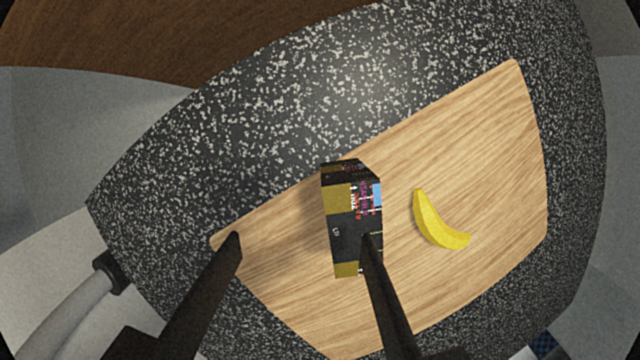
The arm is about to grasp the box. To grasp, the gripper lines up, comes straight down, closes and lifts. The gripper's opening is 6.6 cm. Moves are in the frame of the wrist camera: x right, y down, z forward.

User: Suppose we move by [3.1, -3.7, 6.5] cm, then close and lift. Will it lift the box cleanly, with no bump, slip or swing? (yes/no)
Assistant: yes
